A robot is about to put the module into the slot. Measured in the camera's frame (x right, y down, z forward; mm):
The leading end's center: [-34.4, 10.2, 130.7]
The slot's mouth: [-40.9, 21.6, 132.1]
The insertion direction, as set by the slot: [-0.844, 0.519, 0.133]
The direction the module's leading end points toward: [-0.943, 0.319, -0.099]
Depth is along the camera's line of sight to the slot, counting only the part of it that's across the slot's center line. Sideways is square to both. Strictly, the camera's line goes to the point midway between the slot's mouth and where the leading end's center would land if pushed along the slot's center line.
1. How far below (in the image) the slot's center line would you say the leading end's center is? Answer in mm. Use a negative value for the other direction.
-6
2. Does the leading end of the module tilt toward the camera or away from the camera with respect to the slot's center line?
Toward
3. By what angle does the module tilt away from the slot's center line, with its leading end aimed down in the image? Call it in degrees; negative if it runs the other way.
-13.5
